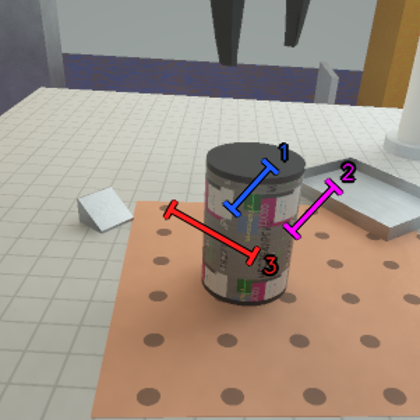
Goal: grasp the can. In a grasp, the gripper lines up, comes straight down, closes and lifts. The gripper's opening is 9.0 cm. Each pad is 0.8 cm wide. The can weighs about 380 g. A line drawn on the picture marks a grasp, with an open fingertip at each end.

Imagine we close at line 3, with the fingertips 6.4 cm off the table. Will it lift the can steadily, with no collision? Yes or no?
No
